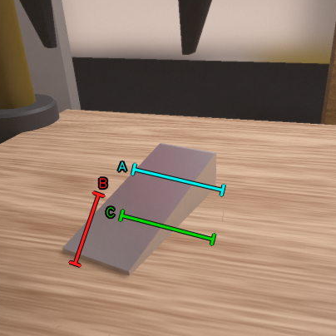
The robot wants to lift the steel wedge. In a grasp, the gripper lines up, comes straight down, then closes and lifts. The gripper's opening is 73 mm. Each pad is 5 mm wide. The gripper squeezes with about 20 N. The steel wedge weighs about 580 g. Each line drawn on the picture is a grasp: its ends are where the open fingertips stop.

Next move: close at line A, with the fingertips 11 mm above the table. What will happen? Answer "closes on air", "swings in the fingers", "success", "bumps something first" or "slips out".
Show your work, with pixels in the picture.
Open fingertips: (133, 169) and (222, 190)
Way in: clear.
The fingers overlap it by 14 mm from their tips.
Width at the pads: 44 mm
Once gripped, the pads press on it head-on.
Weight: about 580 g
Center of mass: (160, 193), 20 mm horizontally from the middle of where it's gripped
The pads can hold that.
Answer: success
